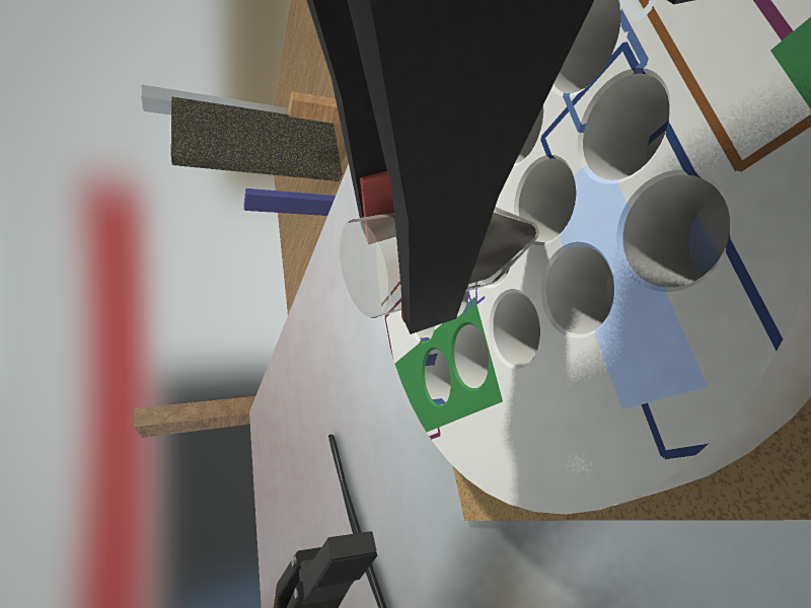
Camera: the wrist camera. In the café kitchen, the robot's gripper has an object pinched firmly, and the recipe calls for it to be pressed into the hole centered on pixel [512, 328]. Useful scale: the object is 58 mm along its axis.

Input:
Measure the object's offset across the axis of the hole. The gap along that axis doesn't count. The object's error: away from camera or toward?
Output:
Toward the camera.
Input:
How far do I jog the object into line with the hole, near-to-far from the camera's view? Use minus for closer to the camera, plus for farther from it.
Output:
+10.7 mm
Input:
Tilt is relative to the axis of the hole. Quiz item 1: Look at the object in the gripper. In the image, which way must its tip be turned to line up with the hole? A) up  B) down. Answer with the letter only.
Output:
B
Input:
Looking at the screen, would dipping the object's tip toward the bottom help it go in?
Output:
Yes
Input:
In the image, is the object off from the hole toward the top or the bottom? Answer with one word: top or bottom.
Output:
top
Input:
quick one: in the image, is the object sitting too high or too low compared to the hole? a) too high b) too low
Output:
a
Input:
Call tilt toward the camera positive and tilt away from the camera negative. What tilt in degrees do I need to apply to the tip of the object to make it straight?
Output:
+7°
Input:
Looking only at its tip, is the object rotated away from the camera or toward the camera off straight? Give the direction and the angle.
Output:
Away from the camera, 7°
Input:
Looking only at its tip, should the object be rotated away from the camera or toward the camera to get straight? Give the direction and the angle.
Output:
Toward the camera, 7°
